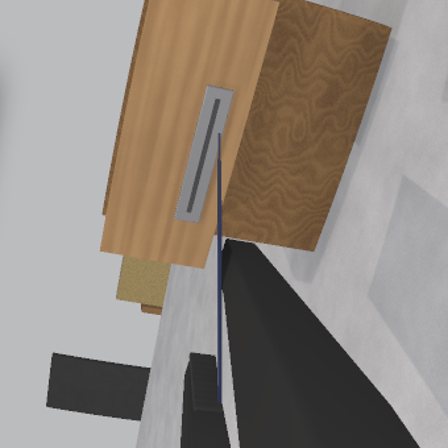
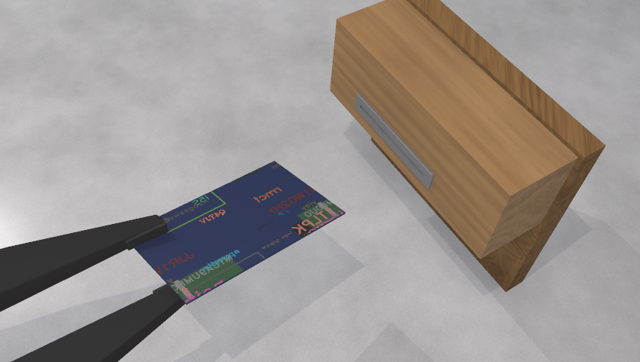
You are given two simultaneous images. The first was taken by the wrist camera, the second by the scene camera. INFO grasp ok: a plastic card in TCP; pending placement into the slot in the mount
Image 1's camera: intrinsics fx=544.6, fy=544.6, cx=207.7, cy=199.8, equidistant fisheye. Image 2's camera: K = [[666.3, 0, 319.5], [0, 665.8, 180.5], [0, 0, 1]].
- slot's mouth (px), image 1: (202, 158)
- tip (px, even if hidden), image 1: (219, 207)
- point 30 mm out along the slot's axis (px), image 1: (208, 186)
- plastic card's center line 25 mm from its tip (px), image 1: (219, 234)
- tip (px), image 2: (308, 185)
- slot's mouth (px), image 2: (390, 139)
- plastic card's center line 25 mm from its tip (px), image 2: (267, 207)
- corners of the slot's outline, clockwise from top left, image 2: (360, 104), (424, 174), (423, 177), (360, 107)
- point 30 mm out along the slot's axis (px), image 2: (343, 162)
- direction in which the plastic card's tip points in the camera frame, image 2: [0.76, -0.40, 0.52]
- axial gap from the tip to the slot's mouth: 51.8 mm
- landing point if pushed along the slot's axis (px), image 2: (392, 144)
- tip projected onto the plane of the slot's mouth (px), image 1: (207, 154)

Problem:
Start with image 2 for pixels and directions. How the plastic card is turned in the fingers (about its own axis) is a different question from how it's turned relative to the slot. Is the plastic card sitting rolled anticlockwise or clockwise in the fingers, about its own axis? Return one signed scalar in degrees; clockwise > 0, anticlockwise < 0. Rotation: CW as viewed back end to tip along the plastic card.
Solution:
-15

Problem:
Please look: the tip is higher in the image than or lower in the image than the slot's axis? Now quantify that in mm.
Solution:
2.8 mm lower

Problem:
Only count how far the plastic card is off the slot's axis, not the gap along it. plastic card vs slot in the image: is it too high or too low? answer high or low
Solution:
low

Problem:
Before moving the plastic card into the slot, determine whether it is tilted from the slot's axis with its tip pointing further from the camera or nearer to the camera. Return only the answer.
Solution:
further

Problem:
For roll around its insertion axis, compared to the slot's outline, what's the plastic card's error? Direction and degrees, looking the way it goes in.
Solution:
Counterclockwise 14°

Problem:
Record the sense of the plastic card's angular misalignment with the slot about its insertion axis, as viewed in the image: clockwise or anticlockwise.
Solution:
anticlockwise
